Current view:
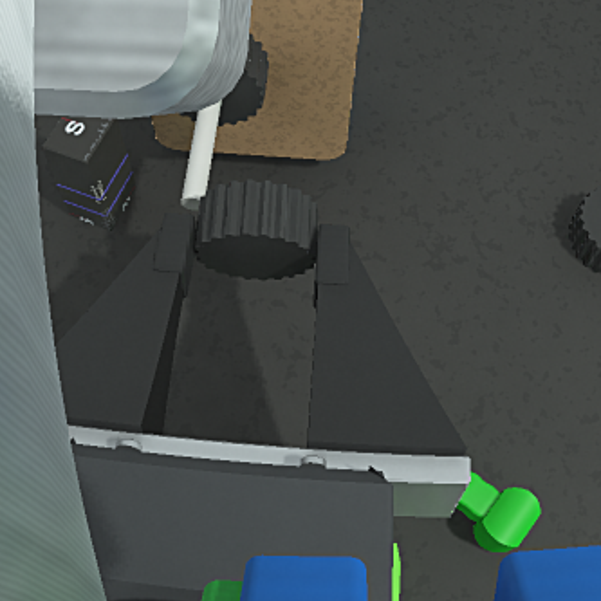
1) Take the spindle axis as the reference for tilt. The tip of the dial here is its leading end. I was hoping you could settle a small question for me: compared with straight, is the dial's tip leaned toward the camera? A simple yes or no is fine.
Yes

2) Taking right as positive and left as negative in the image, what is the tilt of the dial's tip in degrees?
-3°

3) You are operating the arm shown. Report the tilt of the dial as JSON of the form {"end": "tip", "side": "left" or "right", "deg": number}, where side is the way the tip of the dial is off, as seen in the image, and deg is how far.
{"end": "tip", "side": "left", "deg": 3}

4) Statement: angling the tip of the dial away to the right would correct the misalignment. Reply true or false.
true

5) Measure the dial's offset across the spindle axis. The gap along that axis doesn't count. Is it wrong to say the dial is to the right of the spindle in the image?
No

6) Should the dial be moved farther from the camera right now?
Yes

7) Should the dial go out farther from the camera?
Yes

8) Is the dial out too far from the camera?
No
